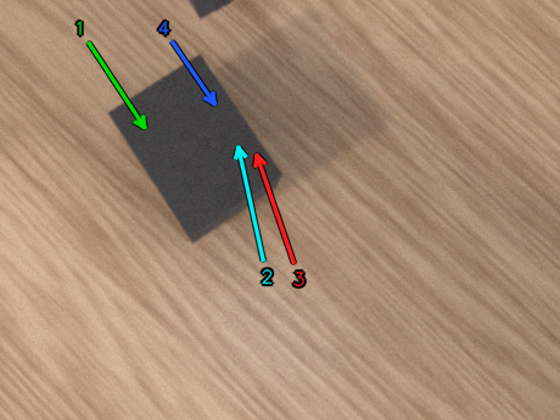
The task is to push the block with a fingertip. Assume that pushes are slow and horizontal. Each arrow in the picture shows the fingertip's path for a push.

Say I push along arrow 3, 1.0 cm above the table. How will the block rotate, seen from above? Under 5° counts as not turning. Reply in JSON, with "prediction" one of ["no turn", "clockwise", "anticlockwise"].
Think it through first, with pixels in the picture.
The push goes from (293, 262) to (256, 155).
In the picture, it goes mostly up.
The center of mass is at (196, 152). Projected to the push's height, it's at (197, 157).
The push's line passes right of the center of mass.
Pushing up, right of the center of mass, turns it counterclockwise.
Answer: {"prediction": "anticlockwise"}
